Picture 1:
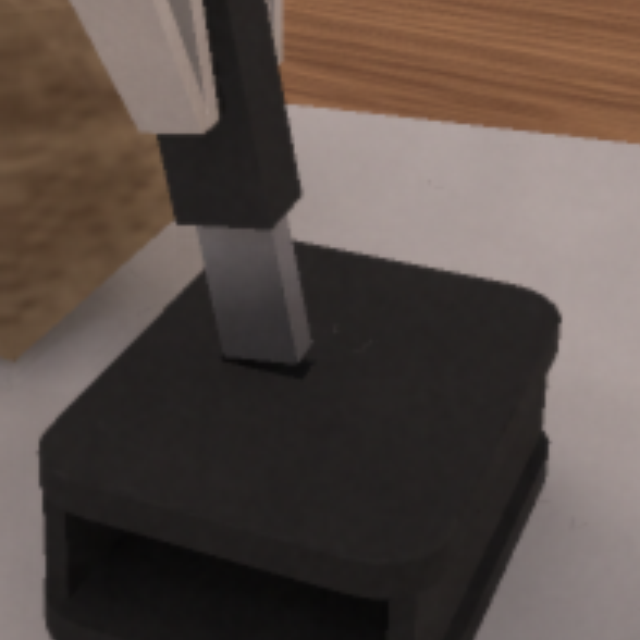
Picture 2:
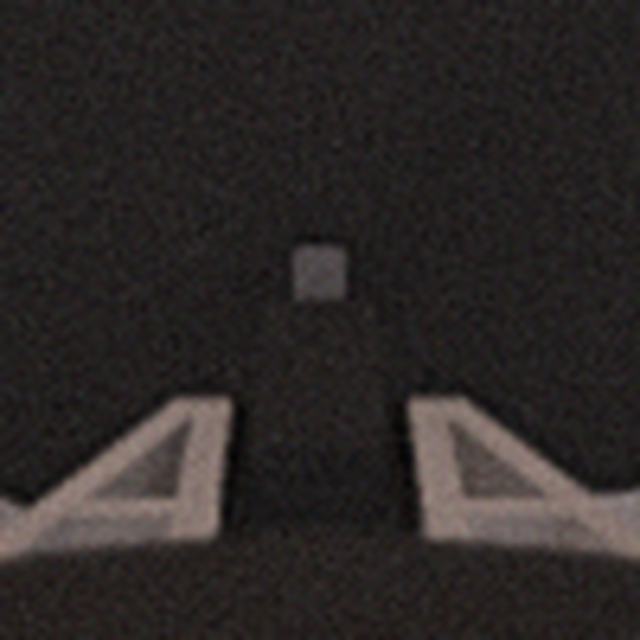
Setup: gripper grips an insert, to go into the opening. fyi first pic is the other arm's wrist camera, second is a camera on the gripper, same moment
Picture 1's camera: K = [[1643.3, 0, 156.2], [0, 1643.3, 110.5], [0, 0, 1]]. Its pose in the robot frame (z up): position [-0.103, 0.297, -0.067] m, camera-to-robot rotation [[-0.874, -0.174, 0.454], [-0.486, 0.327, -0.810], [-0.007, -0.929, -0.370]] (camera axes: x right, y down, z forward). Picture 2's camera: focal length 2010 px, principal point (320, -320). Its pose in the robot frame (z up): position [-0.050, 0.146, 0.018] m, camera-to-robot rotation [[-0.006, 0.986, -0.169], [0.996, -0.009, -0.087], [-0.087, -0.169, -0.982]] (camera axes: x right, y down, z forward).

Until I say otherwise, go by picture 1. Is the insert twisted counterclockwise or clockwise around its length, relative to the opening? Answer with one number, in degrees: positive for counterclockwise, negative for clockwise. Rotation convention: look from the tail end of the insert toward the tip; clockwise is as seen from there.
-3
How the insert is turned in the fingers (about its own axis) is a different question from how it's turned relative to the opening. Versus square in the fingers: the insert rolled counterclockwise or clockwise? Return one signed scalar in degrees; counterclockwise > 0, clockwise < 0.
0
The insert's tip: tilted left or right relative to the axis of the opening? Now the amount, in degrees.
right, 11°
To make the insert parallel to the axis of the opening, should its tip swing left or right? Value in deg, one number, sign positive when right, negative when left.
-11
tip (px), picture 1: (267, 352)
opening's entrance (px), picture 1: (267, 360)
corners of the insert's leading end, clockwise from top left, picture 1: (240, 340), (310, 347), (296, 364), (225, 356)
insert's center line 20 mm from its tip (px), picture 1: (239, 212)
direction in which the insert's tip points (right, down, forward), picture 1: [0.20, 0.91, 0.36]
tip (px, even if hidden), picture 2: (320, 302)
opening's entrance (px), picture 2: (322, 300)
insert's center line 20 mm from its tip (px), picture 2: (320, 377)
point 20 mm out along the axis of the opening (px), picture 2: (301, 332)
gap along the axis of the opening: 1.2 mm
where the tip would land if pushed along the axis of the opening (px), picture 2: (321, 300)
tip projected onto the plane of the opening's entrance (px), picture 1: (267, 360)
